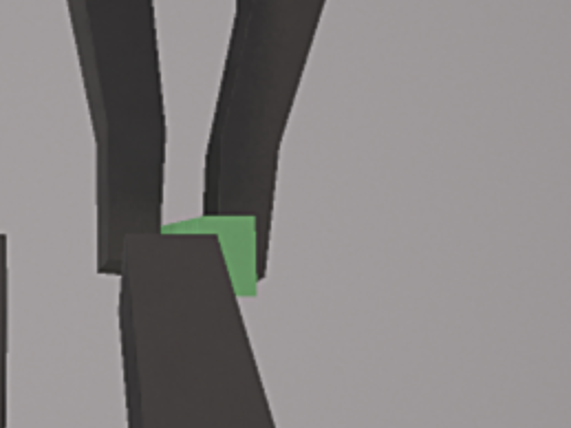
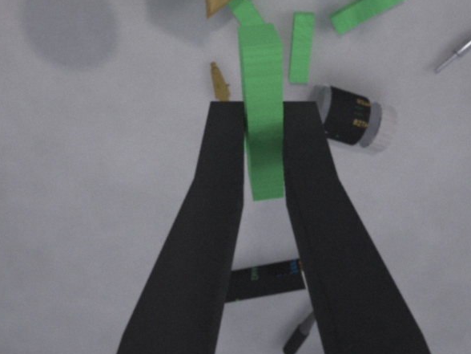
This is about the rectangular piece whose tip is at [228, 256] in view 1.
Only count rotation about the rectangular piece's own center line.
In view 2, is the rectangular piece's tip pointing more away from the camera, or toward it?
toward

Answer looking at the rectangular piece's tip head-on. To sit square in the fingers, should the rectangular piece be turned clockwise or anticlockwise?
clockwise

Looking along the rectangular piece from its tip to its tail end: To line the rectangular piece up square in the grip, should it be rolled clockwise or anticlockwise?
clockwise
